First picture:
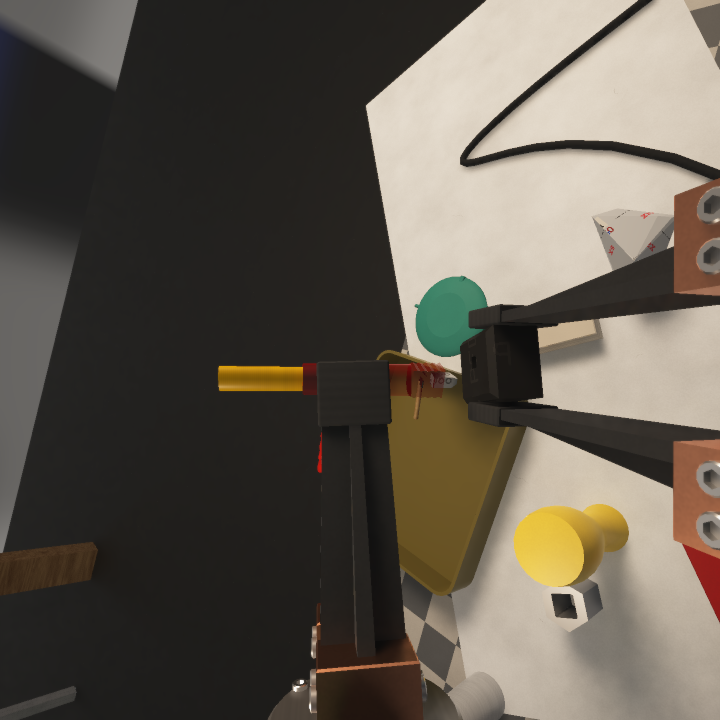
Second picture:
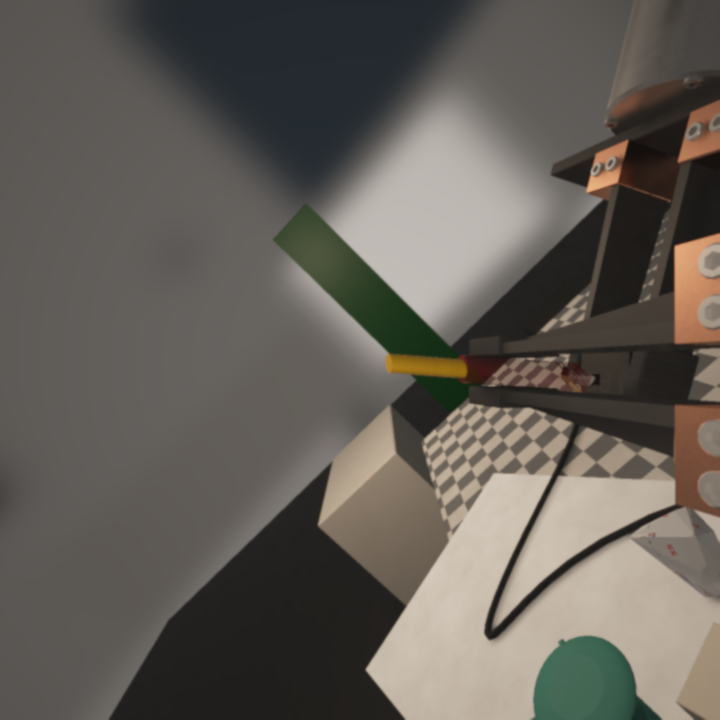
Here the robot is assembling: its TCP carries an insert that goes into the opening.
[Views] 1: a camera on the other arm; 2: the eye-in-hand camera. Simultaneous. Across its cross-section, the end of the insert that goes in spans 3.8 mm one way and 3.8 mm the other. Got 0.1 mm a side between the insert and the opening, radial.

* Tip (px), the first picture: (456, 380)
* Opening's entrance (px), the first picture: (473, 362)
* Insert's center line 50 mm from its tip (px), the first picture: (301, 379)
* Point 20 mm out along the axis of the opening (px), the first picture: (414, 363)
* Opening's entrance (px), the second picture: (595, 379)
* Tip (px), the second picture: (592, 378)
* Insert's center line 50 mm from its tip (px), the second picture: (461, 368)
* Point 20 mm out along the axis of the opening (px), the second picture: (548, 377)
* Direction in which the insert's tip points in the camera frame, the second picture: [0.97, 0.07, 0.22]
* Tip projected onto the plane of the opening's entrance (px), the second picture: (608, 379)
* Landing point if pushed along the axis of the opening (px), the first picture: (475, 380)
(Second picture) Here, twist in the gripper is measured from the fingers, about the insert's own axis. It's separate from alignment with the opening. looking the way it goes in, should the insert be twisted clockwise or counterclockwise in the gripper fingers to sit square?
counterclockwise
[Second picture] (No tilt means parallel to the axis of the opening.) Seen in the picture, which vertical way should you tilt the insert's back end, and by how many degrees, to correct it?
Down, 2°
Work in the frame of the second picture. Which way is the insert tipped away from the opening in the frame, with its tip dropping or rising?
dropping
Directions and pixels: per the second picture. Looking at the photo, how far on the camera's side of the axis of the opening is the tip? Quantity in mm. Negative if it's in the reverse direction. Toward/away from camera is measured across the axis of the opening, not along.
5.9
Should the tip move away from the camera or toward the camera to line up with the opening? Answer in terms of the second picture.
Away
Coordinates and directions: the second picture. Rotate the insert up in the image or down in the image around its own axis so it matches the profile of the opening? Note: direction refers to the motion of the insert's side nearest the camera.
Up
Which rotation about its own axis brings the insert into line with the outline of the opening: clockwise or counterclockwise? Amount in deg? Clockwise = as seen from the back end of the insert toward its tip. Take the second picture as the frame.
Counterclockwise, 31°
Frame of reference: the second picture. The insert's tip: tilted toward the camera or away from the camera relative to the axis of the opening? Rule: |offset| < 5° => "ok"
ok
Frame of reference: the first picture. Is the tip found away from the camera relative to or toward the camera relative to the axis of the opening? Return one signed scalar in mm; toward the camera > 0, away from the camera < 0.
1.1
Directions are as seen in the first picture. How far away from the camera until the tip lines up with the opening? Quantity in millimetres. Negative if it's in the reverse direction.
1.1
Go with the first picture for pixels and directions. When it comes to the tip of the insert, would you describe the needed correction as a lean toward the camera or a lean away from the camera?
Toward
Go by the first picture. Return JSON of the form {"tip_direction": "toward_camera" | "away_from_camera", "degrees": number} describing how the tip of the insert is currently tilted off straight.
{"tip_direction": "away_from_camera", "degrees": 2}
